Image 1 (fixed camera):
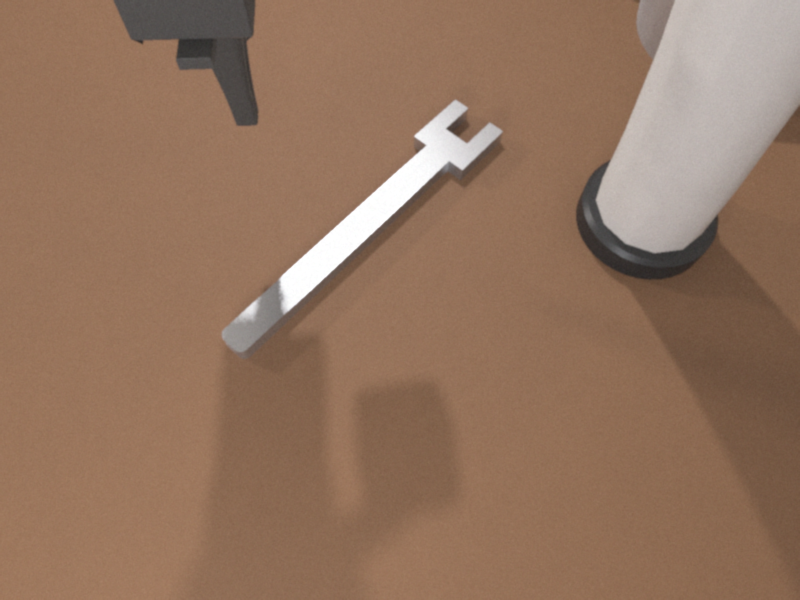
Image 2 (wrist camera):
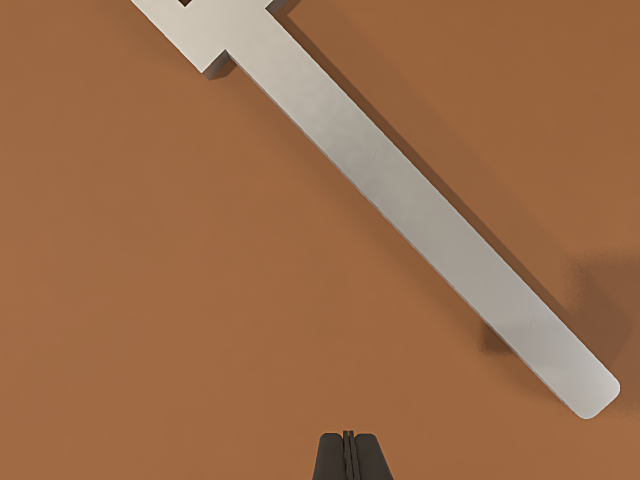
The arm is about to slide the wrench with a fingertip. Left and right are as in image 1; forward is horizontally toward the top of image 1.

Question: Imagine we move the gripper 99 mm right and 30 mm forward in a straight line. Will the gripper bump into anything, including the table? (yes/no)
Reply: no
